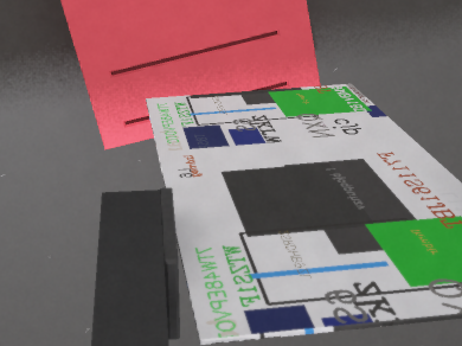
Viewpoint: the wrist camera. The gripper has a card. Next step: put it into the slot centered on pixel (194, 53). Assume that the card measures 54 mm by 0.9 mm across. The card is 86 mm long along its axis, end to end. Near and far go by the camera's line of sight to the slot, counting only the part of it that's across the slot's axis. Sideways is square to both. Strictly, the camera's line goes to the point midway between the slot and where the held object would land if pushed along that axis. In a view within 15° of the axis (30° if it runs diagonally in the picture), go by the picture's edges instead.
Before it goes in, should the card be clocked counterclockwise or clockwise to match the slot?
counterclockwise
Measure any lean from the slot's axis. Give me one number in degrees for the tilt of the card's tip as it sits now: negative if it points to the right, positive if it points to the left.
+2°
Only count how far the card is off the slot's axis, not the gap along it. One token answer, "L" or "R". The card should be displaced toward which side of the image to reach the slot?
L
